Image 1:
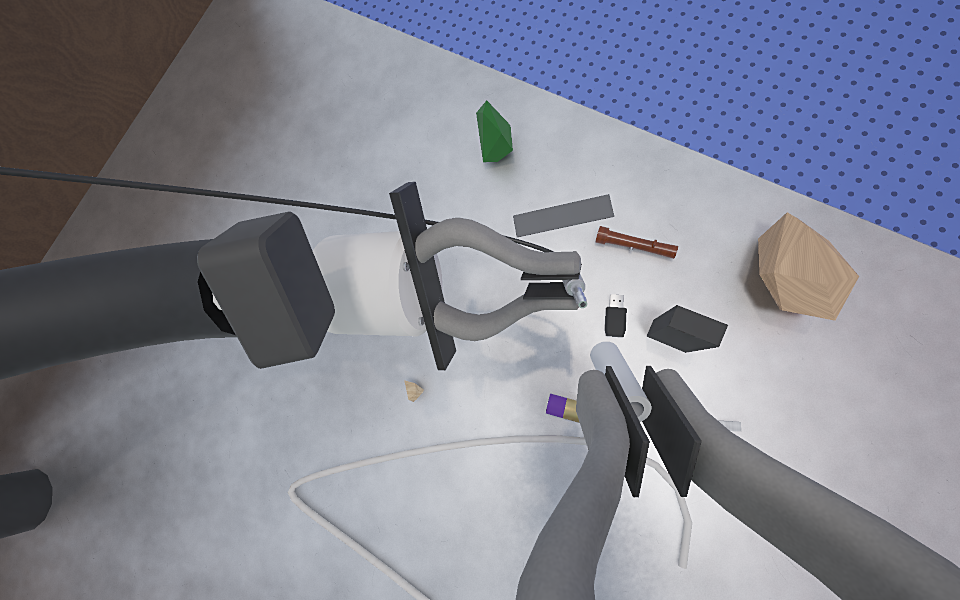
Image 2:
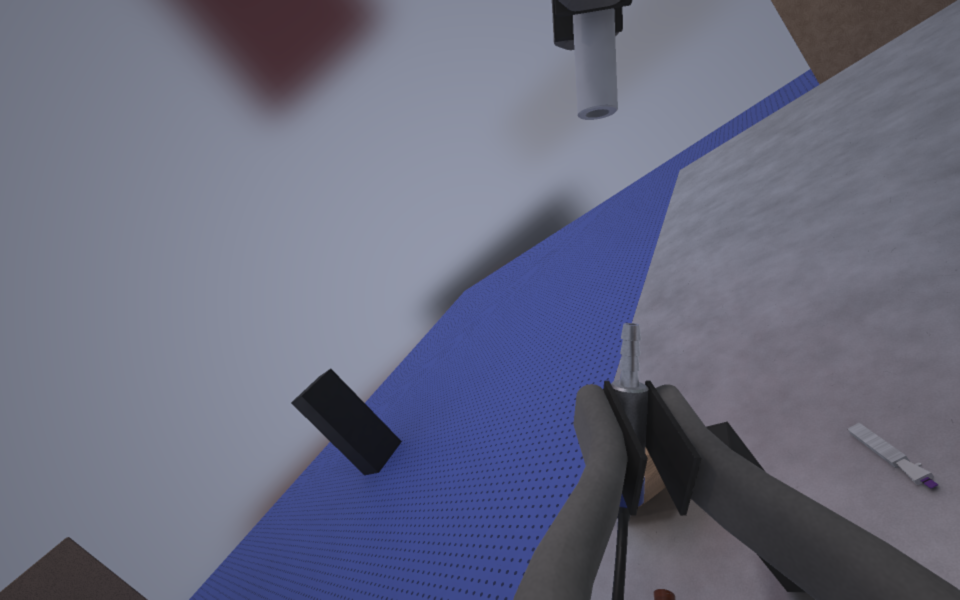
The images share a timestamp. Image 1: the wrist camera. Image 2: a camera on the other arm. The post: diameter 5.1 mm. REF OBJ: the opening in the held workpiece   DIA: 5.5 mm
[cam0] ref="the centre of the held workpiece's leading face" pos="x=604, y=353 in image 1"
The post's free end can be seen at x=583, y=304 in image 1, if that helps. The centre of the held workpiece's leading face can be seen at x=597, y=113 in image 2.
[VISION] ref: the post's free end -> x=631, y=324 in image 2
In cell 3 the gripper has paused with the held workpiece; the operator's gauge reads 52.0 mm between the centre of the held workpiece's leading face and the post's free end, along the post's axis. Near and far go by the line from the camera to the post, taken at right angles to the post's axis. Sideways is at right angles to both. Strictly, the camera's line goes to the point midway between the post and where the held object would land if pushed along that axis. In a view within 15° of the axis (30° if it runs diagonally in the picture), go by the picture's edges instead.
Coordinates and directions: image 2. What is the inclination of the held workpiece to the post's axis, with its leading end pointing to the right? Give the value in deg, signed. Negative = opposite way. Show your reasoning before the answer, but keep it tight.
Leading end at x=597, y=113
20 mm back along its center line: x=593, y=26
If it were straight, that would be at x=600, y=24
The difference has a component of 6.5 px to the left
At about 4.46 px/mm, that's 6.5 / 4.46 = 1.5 mm
Its rear end leans asin(1.5 / 20) = 4° that way, so its leading end points to the right
=> +4

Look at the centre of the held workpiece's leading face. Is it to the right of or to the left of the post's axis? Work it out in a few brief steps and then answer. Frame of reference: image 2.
Leading end at x=597, y=113, post at x=631, y=324
Gap along the axis ≈ 52.0 mm
Pushed straight on, it lands at x=591, y=326
Its miss has a component of 40.4 px to the left
Scale that way ≈ 4.05 px/mm
Offset = 40.4 / 4.05 = 10.0 mm
=> Left

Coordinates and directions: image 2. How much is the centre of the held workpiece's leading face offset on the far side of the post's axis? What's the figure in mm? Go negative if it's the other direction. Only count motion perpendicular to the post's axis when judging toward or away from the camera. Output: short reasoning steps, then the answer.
Image 2: leading end at x=597, y=113, post at x=631, y=324
Image 1: leading end at x=604, y=353, post at x=583, y=304
Let g be the gap along the axis, d the offset away from image 2's camera, and s the offset to the right in image 2
s ≈ -10.0 mm
In image 2 it looks 50.2 mm out along the axis: 0.99 g + 0.16 d + 0.01 s = 50.2
In image 1 it looks 0.1 mm across the axis (right is positive): 0.83 d - 0.56 s = 0.1
Solving: g = 51.9 mm, d = -6.6 mm
=> -6.6

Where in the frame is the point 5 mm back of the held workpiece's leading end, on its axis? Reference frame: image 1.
x=608, y=361

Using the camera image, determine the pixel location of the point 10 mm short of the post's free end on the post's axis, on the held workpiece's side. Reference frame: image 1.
x=587, y=315

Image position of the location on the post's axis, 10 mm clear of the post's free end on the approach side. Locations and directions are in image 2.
x=633, y=286

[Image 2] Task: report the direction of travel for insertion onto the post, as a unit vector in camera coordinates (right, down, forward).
[0.00, 0.99, 0.11]

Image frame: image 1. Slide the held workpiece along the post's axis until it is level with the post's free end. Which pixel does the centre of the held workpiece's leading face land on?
x=574, y=283
